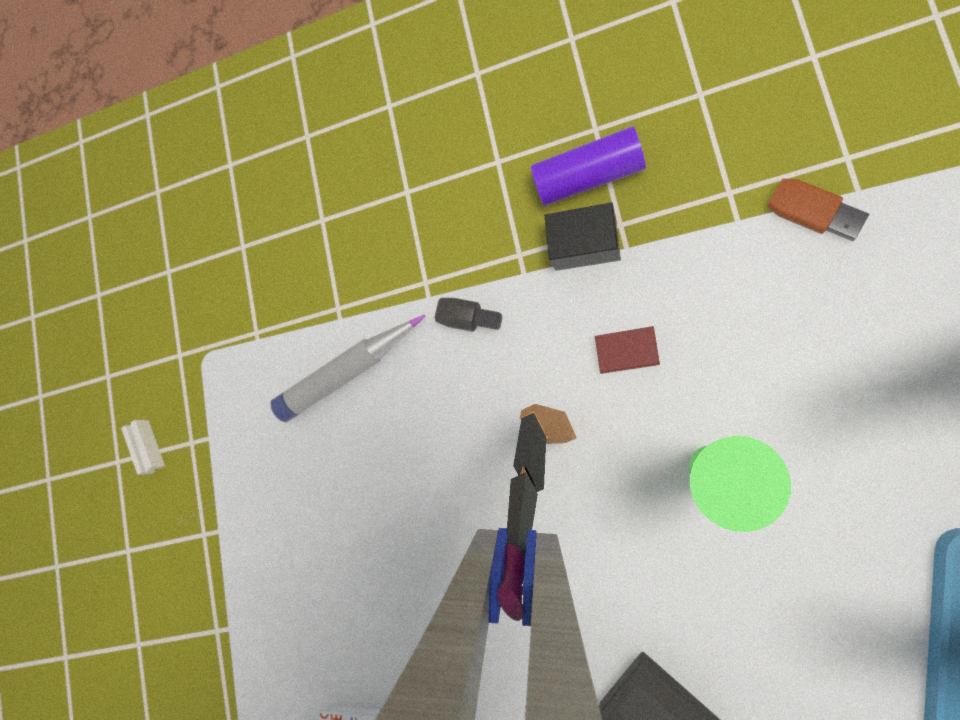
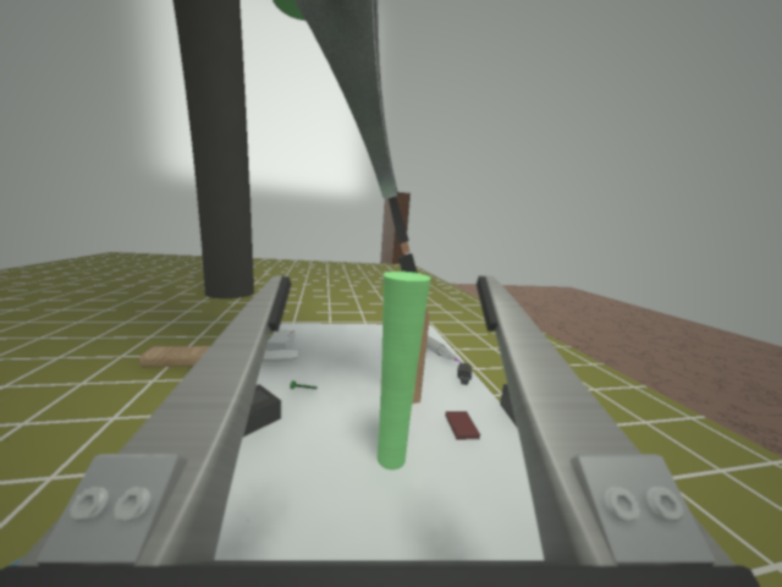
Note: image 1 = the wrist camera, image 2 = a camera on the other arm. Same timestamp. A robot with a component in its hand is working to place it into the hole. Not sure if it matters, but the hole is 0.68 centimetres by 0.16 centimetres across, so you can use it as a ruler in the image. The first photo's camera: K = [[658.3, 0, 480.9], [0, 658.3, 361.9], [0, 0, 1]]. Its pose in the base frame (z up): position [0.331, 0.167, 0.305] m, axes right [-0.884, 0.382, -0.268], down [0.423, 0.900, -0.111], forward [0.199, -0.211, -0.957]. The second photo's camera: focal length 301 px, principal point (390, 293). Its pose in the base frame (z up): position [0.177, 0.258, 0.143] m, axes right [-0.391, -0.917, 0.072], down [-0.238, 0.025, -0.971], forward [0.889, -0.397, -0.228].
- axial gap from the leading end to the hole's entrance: 1.5 mm
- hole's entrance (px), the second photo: (405, 255)
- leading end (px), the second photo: (406, 253)
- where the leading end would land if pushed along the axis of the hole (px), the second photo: (407, 254)
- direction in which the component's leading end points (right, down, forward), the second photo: [0.27, 0.90, 0.36]

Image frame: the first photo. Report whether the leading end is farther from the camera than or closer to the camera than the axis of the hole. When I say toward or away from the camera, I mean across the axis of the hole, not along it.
closer
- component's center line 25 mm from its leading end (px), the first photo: (520, 515)
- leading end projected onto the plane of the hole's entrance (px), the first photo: (525, 472)
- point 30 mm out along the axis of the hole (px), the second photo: (394, 213)
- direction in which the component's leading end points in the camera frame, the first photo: [0.11, -0.22, 0.97]
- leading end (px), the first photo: (525, 474)
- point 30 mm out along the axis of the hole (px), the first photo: (523, 527)
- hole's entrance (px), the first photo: (528, 477)
